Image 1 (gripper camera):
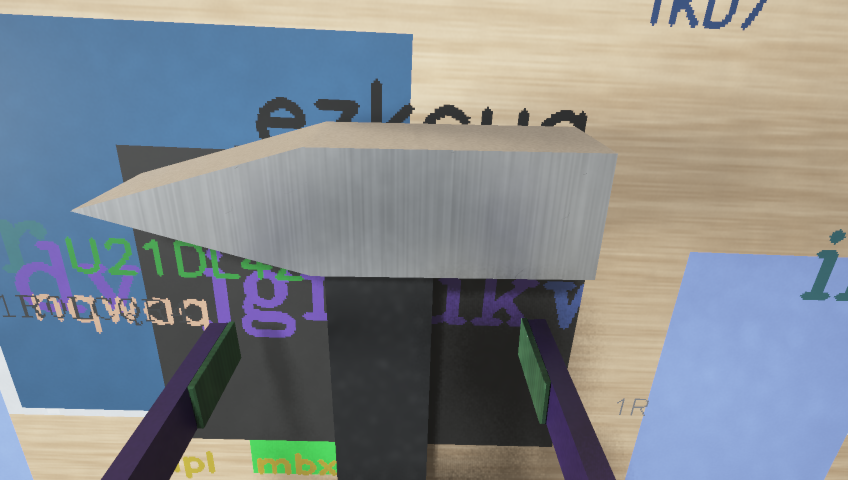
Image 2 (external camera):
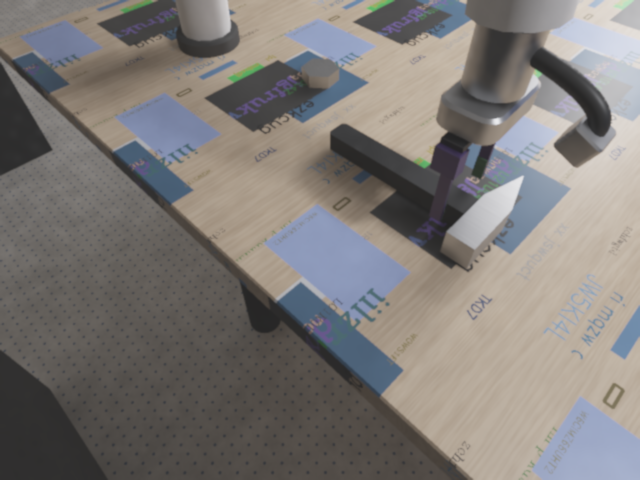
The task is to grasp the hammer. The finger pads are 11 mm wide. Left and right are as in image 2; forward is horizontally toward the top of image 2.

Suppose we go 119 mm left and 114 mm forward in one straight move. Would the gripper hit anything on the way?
No.
